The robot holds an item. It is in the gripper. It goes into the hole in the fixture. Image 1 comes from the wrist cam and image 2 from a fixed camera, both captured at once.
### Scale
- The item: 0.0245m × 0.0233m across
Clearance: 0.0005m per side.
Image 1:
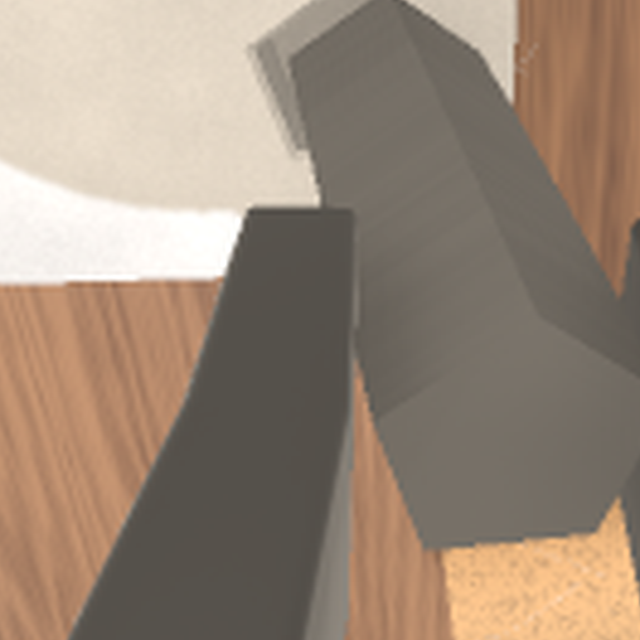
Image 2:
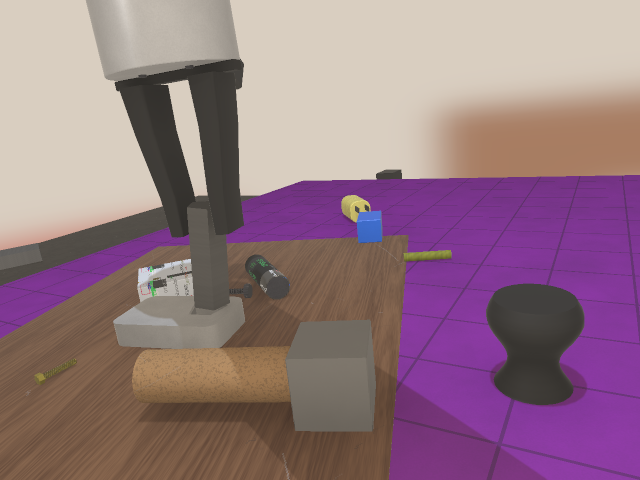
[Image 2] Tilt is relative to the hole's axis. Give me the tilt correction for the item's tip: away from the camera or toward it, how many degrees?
Toward the camera, 3.9°
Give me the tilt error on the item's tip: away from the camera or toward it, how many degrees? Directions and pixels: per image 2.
Away from the camera, 3.9°
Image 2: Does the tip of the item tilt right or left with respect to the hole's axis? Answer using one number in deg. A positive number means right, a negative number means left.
-5.6
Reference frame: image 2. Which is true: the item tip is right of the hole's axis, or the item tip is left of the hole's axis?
Right
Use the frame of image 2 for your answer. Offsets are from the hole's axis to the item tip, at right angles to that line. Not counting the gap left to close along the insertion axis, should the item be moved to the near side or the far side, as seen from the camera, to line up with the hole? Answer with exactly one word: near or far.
far
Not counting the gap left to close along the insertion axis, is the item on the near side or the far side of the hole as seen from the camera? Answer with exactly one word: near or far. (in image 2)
near
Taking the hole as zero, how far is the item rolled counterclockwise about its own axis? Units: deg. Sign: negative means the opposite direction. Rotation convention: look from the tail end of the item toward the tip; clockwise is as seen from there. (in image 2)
-2.0
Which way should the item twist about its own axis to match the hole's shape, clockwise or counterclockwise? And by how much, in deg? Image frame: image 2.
Counterclockwise, 2.0 degrees
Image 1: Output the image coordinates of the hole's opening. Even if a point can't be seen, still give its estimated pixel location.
[354, 78]
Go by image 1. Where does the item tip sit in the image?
[384, 83]
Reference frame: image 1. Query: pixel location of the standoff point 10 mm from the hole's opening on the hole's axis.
[355, 110]
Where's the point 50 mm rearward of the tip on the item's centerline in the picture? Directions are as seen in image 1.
[466, 299]
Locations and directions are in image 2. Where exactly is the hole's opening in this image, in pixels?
[207, 307]
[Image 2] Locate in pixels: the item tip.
[211, 302]
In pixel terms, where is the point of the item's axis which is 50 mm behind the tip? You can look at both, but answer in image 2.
[207, 236]
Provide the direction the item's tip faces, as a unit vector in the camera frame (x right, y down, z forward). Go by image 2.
[-0.01, 0.95, 0.31]
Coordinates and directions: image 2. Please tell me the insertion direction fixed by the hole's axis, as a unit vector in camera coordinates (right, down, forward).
[0.10, 0.96, 0.27]
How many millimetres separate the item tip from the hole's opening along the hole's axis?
3 mm
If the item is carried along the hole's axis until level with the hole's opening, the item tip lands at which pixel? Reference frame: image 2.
[212, 307]
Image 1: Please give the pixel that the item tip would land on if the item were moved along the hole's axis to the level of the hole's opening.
[383, 72]
